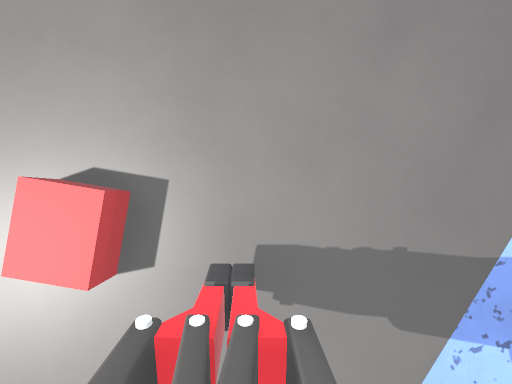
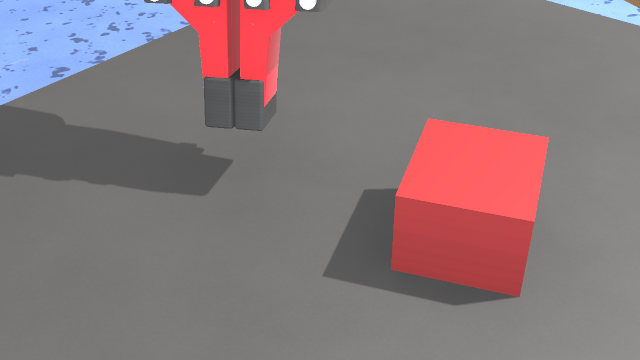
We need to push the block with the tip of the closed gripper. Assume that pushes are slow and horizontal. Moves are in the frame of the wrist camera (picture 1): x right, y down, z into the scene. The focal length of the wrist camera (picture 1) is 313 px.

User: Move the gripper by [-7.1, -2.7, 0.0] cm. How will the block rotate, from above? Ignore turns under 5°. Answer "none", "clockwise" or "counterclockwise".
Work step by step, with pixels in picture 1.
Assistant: The push goes from [232, 285] to [60, 220].
In picture 1, it goes mostly left.
The center of mass is at [71, 229]. Projected to the push's height, it's at [60, 232].
The push's line passes above the center of mass.
Pushing left, above the center of mass, turns it counterclockwise.
Answer: counterclockwise

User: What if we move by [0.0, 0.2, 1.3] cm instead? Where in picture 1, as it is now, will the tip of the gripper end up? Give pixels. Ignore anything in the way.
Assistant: [234, 280]

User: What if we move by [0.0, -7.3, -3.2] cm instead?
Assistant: [224, 77]
